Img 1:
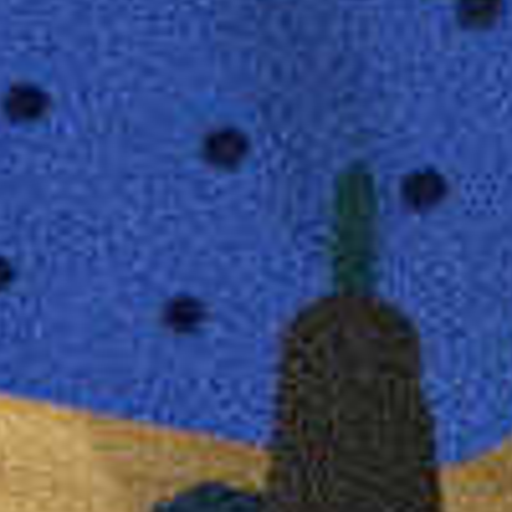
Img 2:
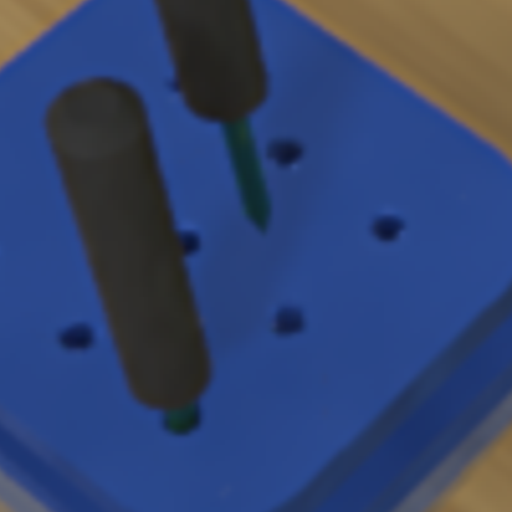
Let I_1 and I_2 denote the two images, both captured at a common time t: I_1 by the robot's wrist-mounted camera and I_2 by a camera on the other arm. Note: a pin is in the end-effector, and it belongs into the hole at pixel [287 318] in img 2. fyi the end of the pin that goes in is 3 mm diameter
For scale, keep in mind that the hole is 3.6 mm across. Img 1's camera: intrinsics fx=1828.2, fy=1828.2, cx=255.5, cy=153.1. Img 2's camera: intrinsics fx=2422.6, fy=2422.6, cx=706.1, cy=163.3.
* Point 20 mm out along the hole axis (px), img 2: (266, 215)
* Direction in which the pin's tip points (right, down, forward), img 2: [0.00, 0.59, 0.81]
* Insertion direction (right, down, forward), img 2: [-0.03, 0.58, 0.82]
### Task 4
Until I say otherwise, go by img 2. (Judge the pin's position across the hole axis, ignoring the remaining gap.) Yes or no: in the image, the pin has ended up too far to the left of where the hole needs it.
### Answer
Yes
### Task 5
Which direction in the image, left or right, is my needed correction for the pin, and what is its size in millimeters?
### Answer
Right, 0.6 mm
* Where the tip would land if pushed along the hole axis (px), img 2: (270, 260)
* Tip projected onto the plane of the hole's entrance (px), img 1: (354, 127)
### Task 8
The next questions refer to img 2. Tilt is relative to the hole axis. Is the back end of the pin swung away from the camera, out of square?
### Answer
Yes
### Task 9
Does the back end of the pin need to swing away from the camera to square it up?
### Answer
No
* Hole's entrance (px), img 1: (423, 190)
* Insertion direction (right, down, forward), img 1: [0.02, -0.46, 0.89]
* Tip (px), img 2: (264, 232)
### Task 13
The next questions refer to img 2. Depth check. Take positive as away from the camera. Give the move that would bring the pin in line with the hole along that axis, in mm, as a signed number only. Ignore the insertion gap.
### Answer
-7.8
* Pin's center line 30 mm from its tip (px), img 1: (349, 395)
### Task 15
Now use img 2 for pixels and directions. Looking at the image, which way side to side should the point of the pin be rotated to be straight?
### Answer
Left
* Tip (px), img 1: (356, 161)
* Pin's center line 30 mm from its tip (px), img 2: (218, 59)
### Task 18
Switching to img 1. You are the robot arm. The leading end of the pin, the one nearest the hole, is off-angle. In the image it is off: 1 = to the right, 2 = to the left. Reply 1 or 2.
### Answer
1
